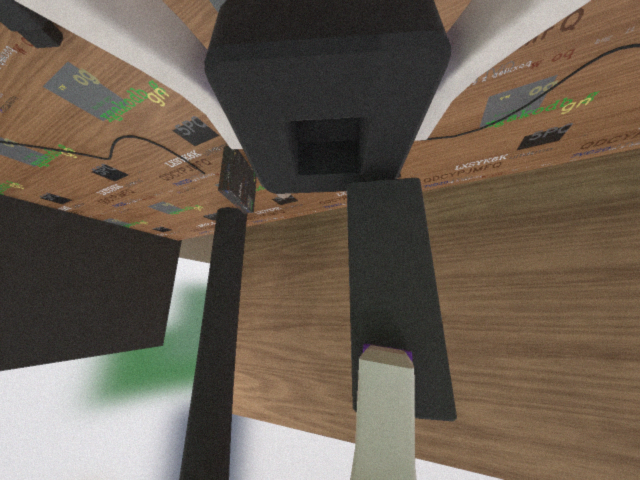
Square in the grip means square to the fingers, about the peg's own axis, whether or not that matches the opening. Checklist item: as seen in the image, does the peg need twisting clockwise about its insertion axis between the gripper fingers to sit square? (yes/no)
No
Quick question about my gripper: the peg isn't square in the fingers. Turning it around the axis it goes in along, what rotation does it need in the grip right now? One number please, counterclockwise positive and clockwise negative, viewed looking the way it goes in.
10°
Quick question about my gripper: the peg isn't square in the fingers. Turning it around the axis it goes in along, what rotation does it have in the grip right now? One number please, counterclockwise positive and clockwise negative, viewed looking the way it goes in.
-10°
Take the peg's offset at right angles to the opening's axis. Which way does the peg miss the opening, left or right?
right
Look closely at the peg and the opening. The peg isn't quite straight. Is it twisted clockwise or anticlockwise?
anticlockwise
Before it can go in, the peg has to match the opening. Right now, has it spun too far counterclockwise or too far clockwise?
counterclockwise
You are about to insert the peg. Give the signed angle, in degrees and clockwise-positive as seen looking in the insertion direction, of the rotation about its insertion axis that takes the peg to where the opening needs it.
+6°
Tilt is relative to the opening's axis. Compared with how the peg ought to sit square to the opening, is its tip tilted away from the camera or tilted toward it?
Toward it
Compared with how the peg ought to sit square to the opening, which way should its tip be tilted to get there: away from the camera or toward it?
Away from the camera
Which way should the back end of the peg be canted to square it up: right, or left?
It should be canted right.
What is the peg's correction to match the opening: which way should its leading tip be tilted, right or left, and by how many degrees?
Left, 2 degrees
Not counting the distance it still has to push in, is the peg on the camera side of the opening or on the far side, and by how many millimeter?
On the far side, 17 mm.
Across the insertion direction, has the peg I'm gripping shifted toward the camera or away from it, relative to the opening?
It has shifted away from the camera.
